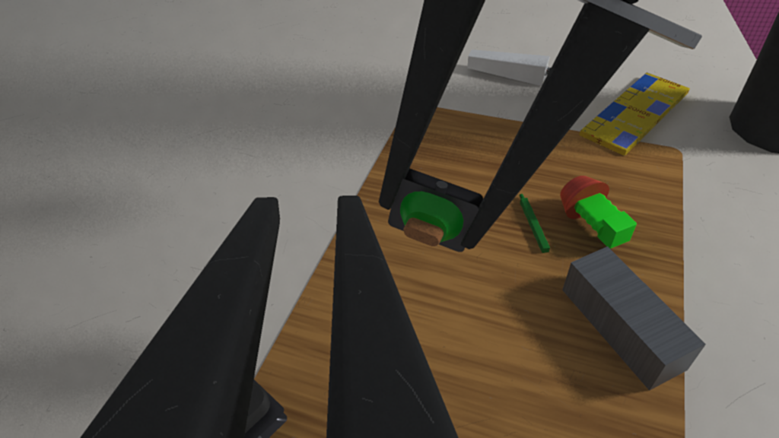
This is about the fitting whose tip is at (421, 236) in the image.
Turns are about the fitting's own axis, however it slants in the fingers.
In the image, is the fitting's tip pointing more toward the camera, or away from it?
toward
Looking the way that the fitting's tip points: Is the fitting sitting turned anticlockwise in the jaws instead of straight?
no
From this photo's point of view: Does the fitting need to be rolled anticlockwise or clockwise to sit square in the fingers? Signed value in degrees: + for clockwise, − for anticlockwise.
+7
